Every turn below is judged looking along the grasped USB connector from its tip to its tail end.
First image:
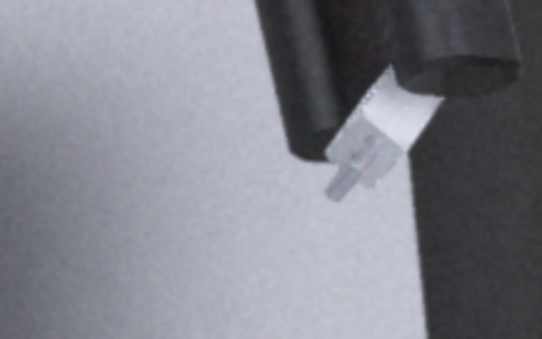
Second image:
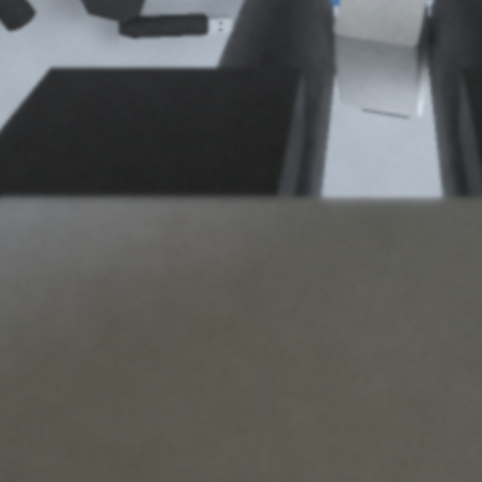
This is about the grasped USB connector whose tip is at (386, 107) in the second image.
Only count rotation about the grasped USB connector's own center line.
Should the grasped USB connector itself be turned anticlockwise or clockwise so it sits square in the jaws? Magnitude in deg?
11° clockwise

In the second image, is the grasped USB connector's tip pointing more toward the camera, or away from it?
Away

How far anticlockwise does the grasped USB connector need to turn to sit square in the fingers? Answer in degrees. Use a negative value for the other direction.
-11
